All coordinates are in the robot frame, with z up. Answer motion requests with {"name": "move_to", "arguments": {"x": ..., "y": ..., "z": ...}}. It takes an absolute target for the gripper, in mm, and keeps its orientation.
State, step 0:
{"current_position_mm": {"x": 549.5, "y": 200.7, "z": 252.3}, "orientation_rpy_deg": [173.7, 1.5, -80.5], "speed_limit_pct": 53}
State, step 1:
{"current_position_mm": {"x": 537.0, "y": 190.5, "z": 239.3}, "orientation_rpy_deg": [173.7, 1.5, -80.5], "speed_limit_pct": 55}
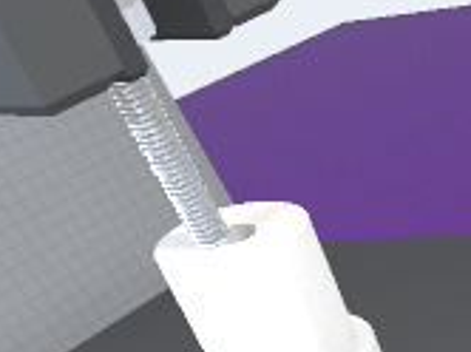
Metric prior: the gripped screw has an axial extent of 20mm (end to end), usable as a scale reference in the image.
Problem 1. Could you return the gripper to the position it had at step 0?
{"name": "move_to", "arguments": {"x": 549.5, "y": 200.7, "z": 252.3}}
